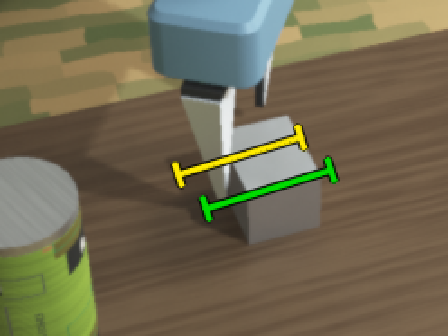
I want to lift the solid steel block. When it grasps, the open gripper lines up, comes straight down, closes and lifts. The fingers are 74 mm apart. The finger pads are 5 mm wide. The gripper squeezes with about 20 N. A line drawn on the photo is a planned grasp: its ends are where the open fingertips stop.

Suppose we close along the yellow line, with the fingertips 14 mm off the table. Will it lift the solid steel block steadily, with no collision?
No
